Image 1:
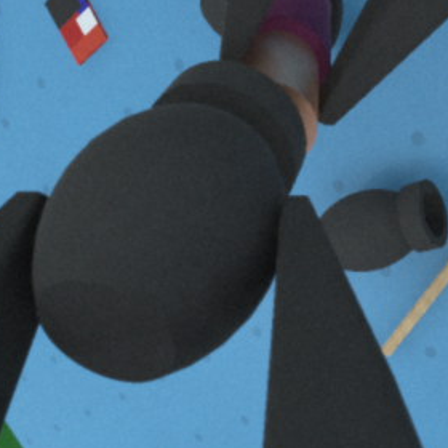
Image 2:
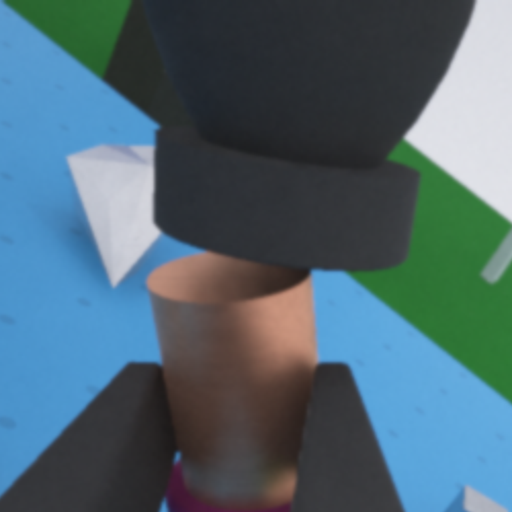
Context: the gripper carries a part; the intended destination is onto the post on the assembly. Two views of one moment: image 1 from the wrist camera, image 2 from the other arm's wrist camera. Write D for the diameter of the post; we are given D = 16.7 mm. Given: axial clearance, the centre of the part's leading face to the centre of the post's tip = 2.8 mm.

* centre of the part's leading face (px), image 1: (234,133)
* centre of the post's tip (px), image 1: (270,127)
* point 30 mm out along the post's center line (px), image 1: (256,226)
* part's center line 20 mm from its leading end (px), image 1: (194,196)
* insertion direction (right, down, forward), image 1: [0.00, -0.68, 0.73]
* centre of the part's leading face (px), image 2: (283,238)
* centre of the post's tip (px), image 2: (230,273)
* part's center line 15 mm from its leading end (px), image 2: (298,78)
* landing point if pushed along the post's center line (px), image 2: (286,264)
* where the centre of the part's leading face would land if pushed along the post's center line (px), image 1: (236,125)

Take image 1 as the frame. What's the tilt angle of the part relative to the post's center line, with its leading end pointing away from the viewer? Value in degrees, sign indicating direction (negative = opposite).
-4

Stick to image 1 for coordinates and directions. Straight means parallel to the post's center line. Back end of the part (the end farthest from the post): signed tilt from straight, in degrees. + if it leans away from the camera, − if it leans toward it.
4°

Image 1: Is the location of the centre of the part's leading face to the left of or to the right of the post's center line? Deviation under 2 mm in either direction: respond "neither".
left

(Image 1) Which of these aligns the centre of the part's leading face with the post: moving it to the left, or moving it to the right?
right

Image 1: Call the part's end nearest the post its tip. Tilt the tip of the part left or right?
Left

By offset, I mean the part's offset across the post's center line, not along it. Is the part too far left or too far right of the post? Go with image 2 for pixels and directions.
right

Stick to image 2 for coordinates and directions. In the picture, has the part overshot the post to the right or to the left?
It has overshot to the right.
